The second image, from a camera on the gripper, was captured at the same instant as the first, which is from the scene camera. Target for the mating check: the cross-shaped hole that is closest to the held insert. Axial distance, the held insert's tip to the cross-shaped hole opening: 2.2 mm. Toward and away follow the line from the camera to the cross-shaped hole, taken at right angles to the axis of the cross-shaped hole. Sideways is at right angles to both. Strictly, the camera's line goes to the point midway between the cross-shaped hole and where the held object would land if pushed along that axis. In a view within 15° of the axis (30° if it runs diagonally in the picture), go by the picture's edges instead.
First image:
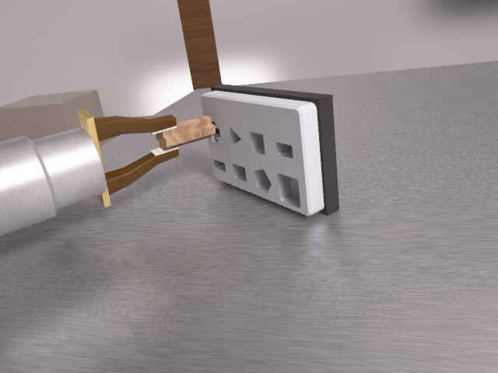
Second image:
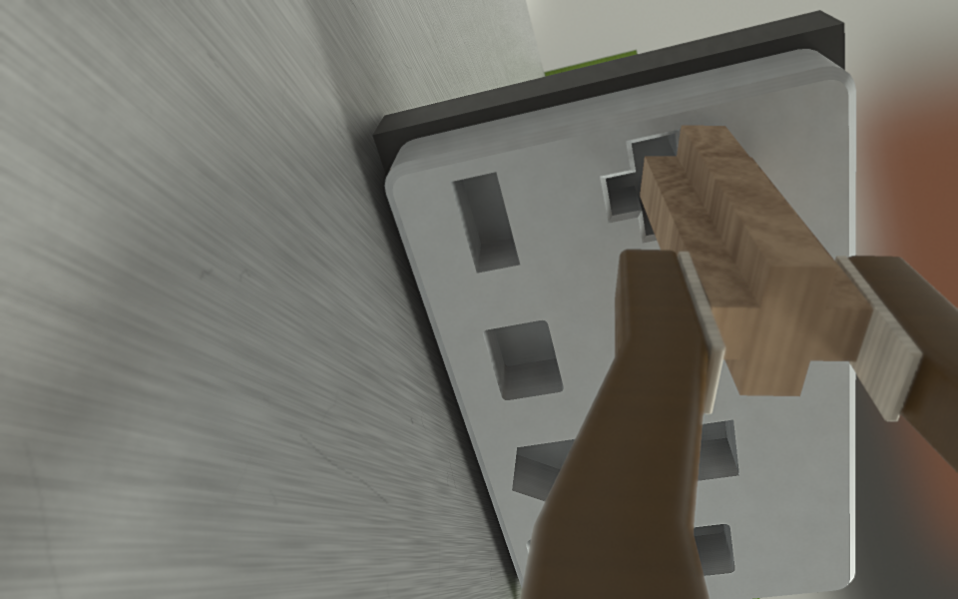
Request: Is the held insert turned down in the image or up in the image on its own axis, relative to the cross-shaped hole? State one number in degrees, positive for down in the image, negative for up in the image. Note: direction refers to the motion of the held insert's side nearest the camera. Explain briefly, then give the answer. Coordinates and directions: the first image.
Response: Across its tip, its midline runs from [209, 116] to [209, 135]
Matched to the cross-shaped hole, that would run from [208, 115] to [211, 135]
So it's rolled about 14° down in the image
Answer: 14
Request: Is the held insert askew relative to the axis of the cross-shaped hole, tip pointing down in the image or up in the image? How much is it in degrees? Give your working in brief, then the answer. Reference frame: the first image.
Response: Tip at [209, 125]
50 mm back along its center line: [164, 138]
If it were straight, that would be at [164, 139]
The difference has a component of 1.3 px up in the image
At about 1.09 px/mm, that's 1.3 / 1.09 = 1.2 mm
Its tail end leans asin(1.2 / 50) = 1° that way, so its tip points down in the image
Answer: 1° down
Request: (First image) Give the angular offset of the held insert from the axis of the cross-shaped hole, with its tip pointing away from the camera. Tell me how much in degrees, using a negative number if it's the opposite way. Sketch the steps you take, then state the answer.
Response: If it were straight, the held insert would be seen about 61° from end-on
It's seen about 60° from end-on
Its tail end leans 61 - 60 = 1° closer to the camera, so its tip points farther from the camera
Answer: 1
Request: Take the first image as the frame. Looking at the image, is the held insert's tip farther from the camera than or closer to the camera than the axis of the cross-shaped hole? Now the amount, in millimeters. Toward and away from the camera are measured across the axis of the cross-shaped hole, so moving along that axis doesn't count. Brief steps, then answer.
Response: The first image: tip at [209, 125], cross-shaped hole at [213, 131]
The second image: tip at [694, 176], cross-shaped hole at [660, 188]
Let g be the gap along the axis, d the offset away from the first image's camera, and s the offset downward in the first image
s ≈ -6.8 mm
In the first image it looks 1.9 mm out along the axis: 0.88 g + 0.48 d = 1.9
In the second image it looks 0.3 mm out along the axis: 0.41 g - 0.91 d + 0.08 s = 0.3
Solving: g = 2.1 mm, d = 0.0 mm
Answer: 0.0 mm
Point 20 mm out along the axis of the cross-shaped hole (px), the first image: [196, 137]
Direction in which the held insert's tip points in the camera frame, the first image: [0.79, -0.30, 0.54]
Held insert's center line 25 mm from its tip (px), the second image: [728, 234]
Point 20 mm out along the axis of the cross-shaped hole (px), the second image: [677, 232]
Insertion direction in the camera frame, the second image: [0.07, -0.52, 0.85]
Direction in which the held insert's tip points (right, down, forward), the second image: [0.04, -0.52, 0.85]
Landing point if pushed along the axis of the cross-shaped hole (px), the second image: [692, 172]
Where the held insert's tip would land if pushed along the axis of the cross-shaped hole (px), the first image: [211, 125]
